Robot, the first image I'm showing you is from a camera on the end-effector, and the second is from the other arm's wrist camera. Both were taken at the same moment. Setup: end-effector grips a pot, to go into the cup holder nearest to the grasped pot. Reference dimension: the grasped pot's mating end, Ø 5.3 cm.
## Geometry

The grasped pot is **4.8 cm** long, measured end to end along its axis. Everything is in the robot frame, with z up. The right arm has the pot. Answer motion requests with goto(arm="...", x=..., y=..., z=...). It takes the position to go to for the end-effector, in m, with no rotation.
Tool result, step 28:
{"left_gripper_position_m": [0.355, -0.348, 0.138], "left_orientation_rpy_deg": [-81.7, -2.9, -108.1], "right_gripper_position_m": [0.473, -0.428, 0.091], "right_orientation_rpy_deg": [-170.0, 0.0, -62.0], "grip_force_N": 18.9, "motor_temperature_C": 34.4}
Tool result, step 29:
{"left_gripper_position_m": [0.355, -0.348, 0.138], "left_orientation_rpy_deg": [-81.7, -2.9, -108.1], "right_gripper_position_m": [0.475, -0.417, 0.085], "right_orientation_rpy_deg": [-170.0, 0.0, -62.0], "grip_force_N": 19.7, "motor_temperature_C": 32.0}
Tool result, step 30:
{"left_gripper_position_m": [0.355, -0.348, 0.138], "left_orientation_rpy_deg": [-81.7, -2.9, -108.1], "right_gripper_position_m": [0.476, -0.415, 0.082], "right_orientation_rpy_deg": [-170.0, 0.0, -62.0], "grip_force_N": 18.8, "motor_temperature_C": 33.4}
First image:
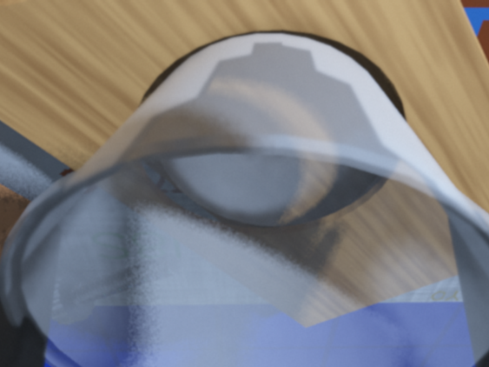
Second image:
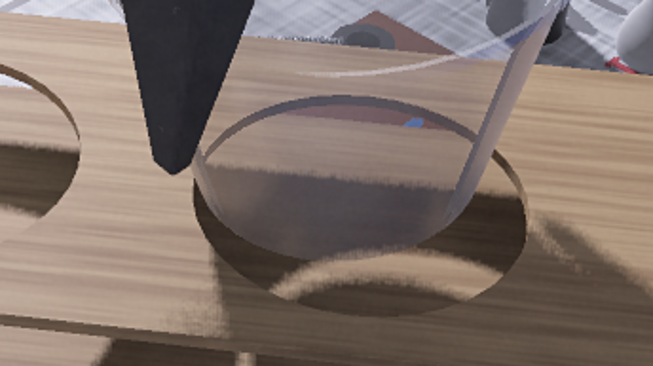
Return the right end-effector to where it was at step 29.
goto(arm="right", x=0.475, y=-0.417, z=0.085)
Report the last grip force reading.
18.8 N
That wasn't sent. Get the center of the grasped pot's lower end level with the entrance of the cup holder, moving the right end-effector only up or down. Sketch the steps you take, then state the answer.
Now at [0.476, -0.415, 0.082]
Move by [0.000, 0.000, -0.004]
x: 0.476 + 0.000 = 0.476
y: -0.415 + 0.000 = -0.415
z: 0.082 - 0.004 = 0.078
Final answer: goto(arm="right", x=0.476, y=-0.415, z=0.078)
